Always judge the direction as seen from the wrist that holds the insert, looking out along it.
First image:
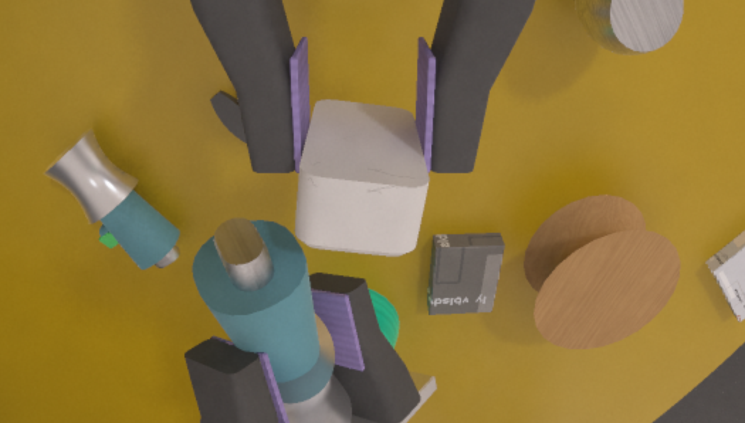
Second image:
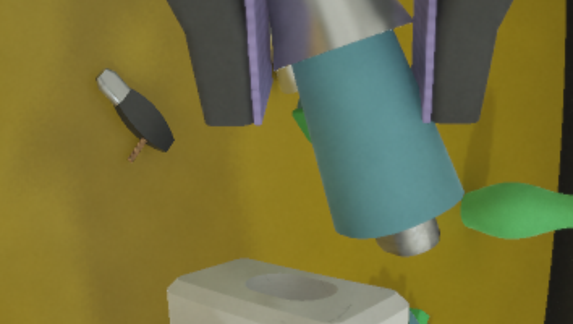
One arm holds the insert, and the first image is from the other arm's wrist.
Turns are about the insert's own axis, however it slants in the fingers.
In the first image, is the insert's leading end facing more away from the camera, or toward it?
Toward
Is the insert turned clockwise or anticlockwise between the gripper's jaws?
Anticlockwise
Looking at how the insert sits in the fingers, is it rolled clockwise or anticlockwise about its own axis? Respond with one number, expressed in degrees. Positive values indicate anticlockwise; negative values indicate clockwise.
26
